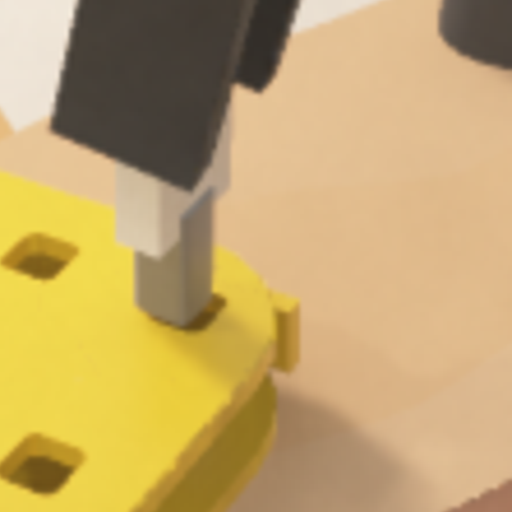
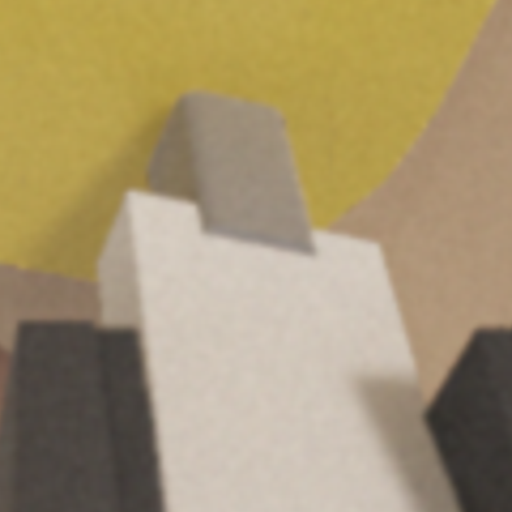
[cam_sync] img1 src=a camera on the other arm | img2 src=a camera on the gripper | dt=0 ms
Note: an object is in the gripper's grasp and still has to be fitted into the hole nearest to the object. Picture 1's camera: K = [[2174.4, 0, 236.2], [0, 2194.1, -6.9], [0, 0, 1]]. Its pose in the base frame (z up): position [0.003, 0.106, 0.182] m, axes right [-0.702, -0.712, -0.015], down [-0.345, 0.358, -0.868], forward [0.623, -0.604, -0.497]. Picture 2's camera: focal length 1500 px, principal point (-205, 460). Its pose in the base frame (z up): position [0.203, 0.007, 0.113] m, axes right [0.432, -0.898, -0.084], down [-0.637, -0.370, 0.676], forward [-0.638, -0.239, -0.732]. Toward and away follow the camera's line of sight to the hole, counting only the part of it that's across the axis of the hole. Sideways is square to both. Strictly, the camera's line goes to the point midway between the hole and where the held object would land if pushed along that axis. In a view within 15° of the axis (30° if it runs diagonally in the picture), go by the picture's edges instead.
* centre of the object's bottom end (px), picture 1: (173, 300)
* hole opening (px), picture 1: (186, 307)
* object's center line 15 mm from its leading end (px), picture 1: (174, 200)
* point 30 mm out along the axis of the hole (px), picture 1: (179, 99)
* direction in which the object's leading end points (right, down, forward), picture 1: [-0.02, 0.86, 0.51]
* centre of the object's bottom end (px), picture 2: (213, 142)
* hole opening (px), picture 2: (215, 153)
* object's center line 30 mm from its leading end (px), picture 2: (271, 436)
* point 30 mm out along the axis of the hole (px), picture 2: (278, 429)
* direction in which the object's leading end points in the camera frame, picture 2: [0.09, -0.70, 0.71]
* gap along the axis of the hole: 0.1 cm
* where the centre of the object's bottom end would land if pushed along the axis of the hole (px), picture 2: (211, 135)
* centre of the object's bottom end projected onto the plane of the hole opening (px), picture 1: (174, 307)
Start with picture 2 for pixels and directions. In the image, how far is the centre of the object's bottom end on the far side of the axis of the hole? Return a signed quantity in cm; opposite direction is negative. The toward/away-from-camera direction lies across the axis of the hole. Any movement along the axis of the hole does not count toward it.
-0.2
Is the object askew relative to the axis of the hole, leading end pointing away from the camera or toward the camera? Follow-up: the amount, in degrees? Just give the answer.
toward, 2.0 degrees
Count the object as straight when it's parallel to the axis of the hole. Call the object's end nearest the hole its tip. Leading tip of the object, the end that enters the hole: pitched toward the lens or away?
Toward the lens
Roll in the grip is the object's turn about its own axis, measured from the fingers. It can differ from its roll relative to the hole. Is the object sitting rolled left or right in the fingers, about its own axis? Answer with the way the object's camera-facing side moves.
right
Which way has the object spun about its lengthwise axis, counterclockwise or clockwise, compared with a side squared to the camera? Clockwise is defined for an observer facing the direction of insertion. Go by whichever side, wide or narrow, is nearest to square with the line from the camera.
clockwise
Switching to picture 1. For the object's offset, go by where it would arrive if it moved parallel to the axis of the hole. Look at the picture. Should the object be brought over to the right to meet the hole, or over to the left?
right
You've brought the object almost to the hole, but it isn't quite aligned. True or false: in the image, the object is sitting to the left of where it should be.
True
